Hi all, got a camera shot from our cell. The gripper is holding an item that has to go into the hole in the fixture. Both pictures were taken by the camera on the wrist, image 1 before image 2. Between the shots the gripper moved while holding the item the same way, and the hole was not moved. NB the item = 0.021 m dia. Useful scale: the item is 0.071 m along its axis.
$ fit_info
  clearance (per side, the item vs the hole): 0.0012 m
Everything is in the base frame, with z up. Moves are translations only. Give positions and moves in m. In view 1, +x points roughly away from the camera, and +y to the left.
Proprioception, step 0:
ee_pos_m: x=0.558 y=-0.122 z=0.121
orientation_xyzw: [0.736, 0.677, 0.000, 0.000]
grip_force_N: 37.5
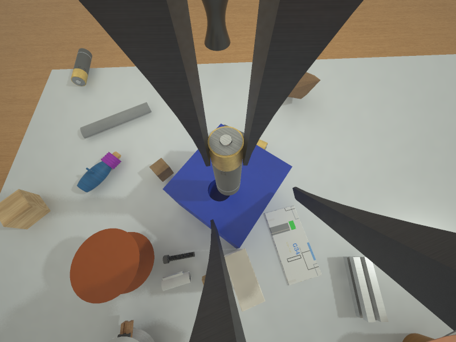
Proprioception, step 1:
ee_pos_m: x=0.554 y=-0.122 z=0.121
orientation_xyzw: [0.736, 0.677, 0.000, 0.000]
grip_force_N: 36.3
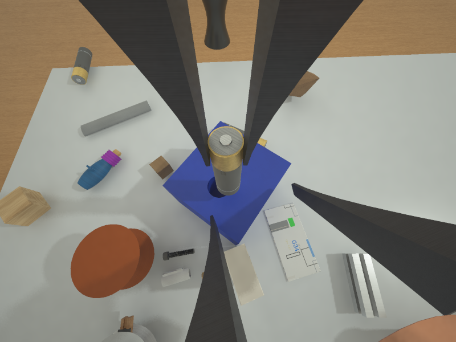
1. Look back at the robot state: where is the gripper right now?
x=0.554 y=-0.122 z=0.121

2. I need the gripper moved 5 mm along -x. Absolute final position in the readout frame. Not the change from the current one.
x=0.549 y=-0.122 z=0.121
